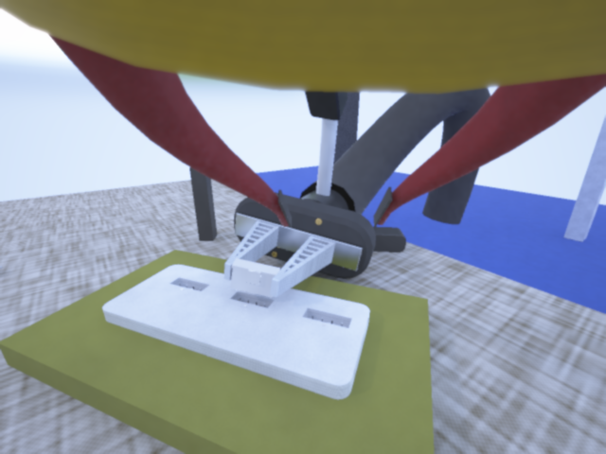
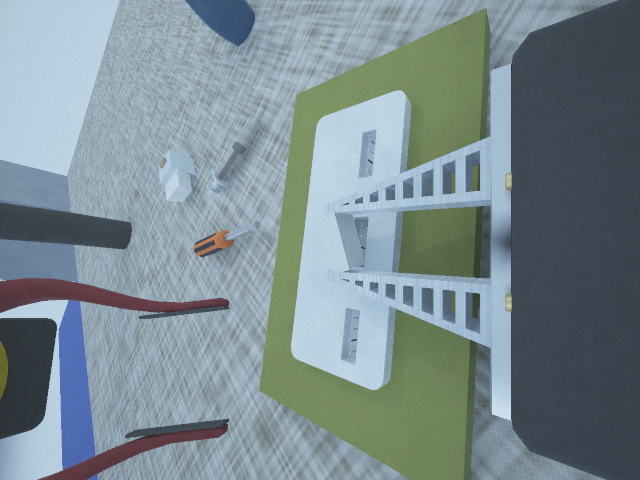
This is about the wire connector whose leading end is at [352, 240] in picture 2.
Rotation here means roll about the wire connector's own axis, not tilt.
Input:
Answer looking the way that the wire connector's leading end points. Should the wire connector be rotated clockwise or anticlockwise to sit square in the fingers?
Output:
clockwise
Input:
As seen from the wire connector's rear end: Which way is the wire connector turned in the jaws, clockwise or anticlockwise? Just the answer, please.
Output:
anticlockwise
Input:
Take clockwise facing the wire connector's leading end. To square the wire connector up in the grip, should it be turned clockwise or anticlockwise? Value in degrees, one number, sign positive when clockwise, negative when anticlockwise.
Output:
-15
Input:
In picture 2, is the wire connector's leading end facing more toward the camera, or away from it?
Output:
away
